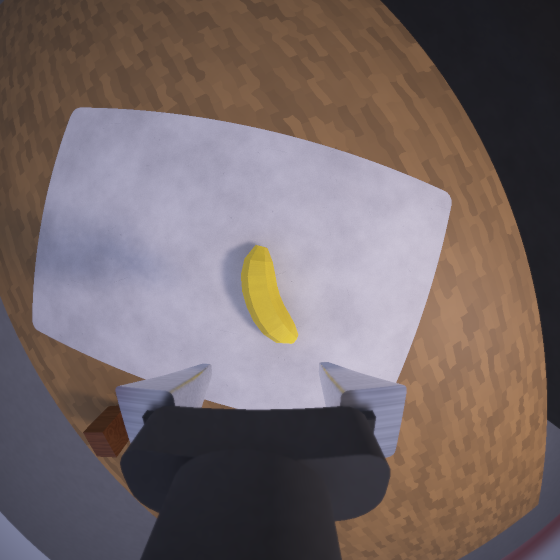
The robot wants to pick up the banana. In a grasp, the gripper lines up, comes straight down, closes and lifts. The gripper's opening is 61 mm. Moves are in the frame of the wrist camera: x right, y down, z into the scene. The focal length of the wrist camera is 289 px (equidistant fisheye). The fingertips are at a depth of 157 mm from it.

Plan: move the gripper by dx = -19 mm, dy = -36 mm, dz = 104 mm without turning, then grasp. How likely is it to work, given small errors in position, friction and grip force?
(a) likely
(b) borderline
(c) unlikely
a

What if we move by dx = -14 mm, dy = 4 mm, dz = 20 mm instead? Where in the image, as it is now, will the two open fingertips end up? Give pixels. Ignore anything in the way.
(198, 364) and (292, 364)

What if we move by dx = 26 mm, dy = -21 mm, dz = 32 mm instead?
(259, 326) and (350, 322)
